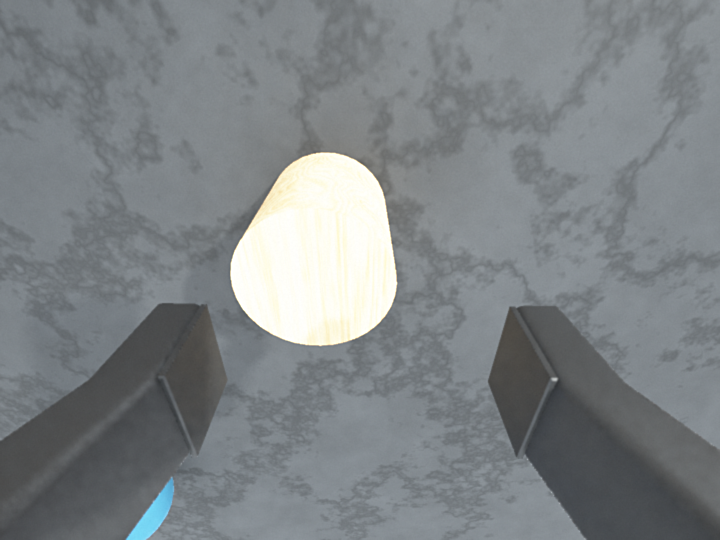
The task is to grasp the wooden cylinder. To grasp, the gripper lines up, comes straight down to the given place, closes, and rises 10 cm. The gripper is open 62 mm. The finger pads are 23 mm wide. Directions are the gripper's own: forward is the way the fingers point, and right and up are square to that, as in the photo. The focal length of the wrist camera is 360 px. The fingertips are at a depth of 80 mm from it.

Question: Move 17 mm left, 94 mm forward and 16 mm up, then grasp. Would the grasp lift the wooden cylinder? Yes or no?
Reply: No
